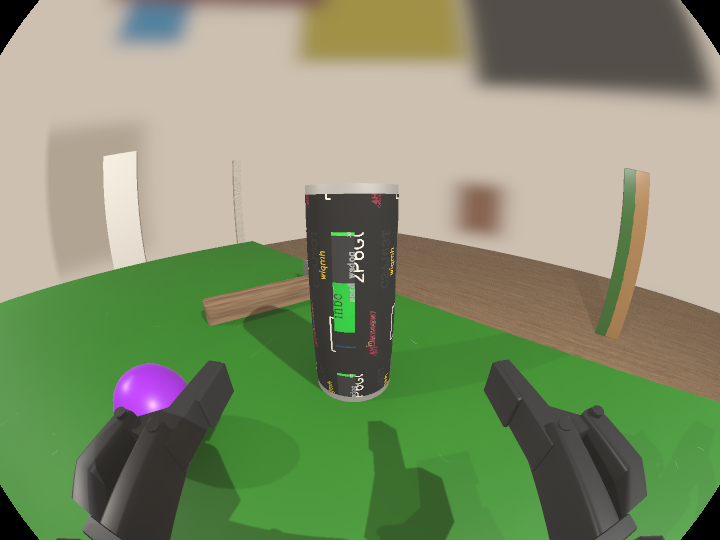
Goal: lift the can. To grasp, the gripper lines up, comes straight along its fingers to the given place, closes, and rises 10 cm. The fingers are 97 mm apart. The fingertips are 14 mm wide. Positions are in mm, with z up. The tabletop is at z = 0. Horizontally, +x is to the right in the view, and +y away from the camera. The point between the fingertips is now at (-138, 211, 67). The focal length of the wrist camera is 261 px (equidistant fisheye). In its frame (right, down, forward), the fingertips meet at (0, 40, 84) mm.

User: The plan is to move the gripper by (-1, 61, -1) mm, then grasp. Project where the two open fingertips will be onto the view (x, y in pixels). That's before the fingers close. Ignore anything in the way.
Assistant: (273, 309) and (442, 309)

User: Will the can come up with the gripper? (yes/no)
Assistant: no

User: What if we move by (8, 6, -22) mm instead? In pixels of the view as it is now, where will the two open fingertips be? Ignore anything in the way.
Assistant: (265, 409) and (485, 404)

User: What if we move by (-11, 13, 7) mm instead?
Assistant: (216, 341) and (453, 345)

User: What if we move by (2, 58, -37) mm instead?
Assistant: (283, 363) and (439, 362)

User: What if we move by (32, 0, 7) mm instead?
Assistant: (308, 369) and (554, 350)
